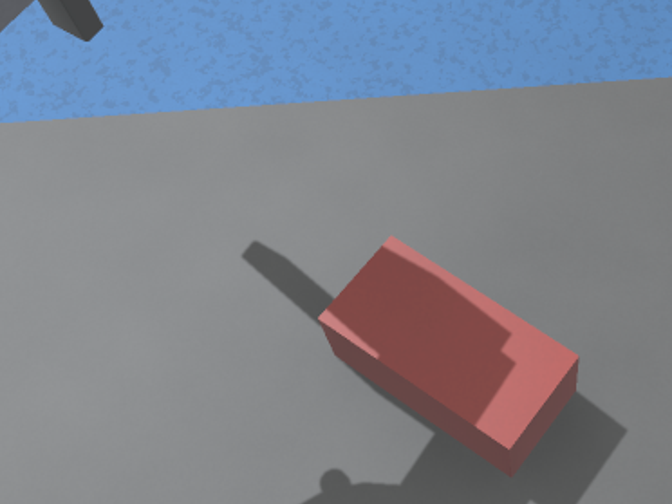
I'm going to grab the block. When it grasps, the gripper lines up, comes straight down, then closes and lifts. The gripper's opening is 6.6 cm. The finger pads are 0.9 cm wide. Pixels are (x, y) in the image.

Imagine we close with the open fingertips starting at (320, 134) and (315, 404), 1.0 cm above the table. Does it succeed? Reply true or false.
false
